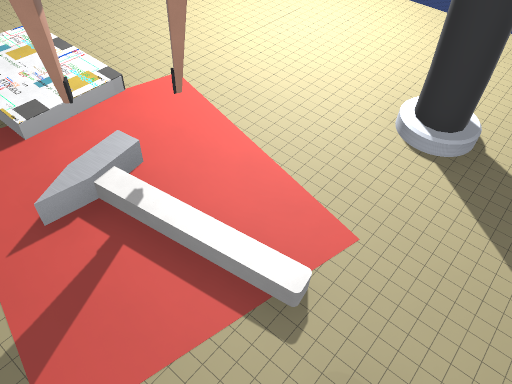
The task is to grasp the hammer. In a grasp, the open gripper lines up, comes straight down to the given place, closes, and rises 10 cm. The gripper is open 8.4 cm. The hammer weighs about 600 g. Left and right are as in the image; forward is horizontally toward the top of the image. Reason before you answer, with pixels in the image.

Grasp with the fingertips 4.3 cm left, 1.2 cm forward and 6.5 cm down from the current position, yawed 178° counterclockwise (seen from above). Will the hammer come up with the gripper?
Open fingertips: (50, 147) and (138, 139)
Their height above the table: 1.6 cm
Way in: clear.
The fingers overlap it by 1.2 cm from their tips.
They meet a corner or a slope.
That's too steep for friction to hold.
Answer: No.
